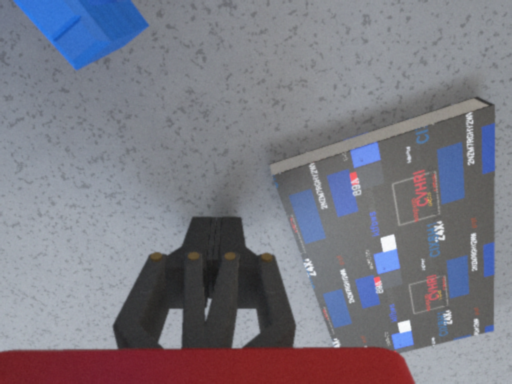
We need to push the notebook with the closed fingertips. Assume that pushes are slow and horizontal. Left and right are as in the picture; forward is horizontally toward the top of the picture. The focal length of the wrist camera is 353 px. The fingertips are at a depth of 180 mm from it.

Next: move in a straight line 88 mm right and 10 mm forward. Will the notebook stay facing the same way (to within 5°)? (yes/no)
no
